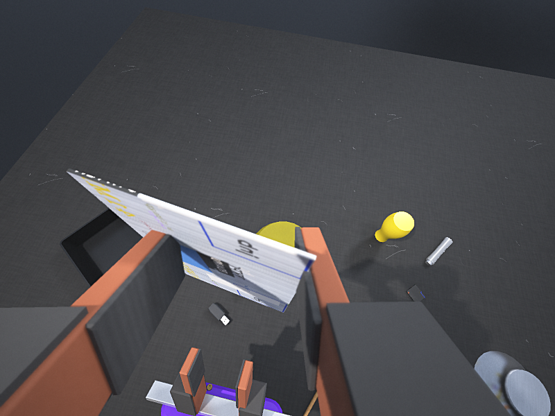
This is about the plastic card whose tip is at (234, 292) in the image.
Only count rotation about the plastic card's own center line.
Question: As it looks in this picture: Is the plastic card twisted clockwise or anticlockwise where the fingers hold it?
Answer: Clockwise
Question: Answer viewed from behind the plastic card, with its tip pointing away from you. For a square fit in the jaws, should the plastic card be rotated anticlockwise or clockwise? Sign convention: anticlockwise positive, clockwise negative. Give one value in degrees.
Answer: +21
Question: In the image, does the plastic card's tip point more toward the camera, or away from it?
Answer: Away
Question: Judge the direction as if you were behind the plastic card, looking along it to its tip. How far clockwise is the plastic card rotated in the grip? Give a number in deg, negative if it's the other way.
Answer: +21
